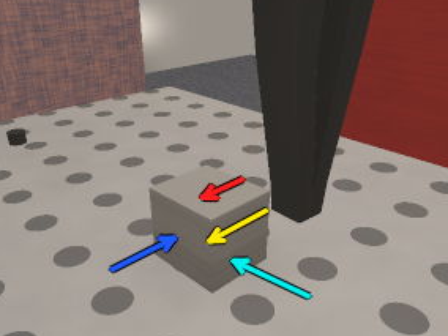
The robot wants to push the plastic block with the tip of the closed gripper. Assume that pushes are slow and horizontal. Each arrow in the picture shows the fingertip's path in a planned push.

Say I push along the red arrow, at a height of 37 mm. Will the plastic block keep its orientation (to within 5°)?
No.

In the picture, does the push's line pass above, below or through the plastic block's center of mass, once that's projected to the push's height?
Above it

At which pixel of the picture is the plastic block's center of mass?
(209, 224)

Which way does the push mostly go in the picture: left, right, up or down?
left

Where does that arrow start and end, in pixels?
From (242, 179) to (203, 197)
